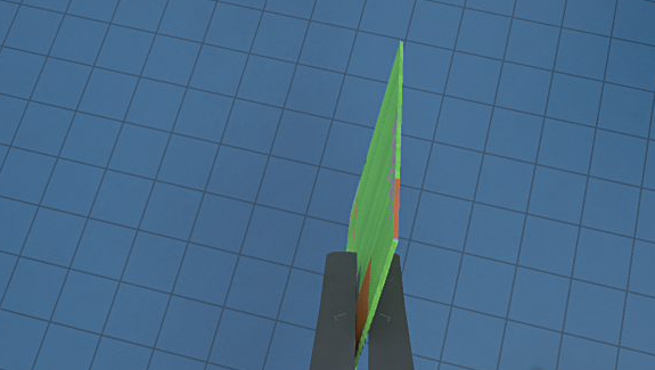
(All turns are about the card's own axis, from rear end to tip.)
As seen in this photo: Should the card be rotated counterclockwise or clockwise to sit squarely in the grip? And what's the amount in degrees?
13° counterclockwise

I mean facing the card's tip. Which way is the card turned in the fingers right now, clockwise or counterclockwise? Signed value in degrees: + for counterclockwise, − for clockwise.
13

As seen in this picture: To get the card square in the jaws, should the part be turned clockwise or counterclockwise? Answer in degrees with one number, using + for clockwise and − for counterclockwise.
-13
